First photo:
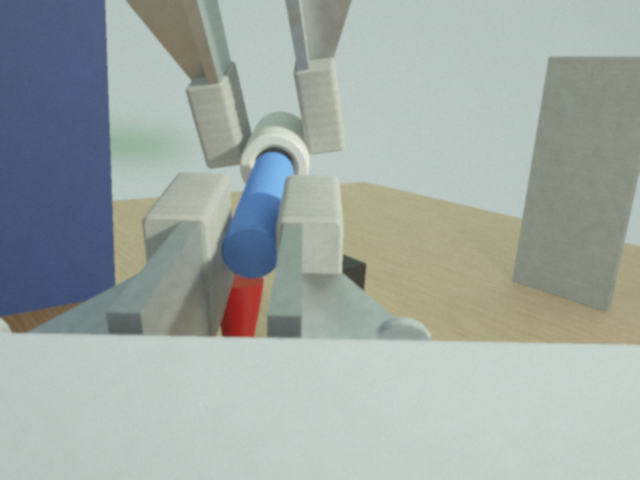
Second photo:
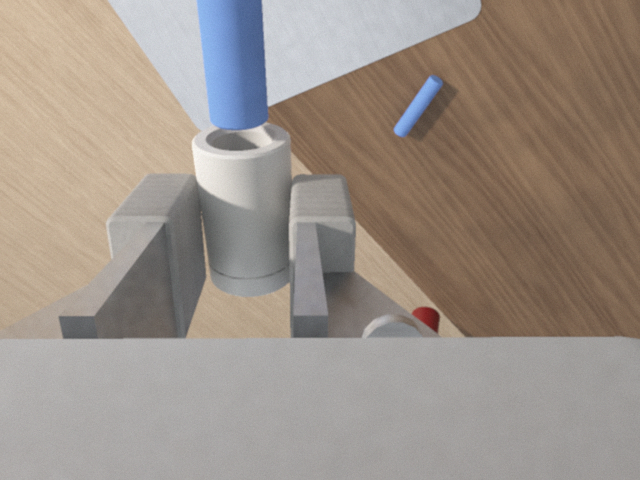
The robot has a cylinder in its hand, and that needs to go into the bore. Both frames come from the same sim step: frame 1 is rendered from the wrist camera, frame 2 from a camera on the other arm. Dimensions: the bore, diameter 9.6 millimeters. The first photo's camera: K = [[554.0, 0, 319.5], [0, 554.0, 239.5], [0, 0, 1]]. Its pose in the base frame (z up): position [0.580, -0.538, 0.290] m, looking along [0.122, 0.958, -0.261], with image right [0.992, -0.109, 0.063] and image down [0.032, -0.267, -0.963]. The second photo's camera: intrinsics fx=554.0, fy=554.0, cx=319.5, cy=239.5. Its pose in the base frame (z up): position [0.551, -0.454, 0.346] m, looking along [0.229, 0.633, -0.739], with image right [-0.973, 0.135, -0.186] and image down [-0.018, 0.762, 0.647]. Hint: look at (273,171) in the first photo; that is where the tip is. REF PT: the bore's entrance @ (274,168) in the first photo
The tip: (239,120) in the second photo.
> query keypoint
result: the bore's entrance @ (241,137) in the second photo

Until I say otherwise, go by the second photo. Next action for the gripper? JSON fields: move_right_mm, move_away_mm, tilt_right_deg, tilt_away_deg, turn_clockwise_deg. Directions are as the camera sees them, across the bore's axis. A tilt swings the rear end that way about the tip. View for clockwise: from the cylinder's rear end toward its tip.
{"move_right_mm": 0.0, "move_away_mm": 0.1, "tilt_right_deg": 0, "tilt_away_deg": 0, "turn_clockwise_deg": 0}
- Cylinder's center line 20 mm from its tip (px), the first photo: (264,202)
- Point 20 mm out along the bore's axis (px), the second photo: (229,3)
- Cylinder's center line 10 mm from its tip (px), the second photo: (234,56)
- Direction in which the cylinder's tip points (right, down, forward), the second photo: [0.00, 0.85, 0.53]
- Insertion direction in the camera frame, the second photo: [0.01, 0.85, 0.53]
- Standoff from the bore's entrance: 2.8 mm
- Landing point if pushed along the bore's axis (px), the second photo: (241,137)
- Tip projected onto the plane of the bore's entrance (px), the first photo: (274,168)
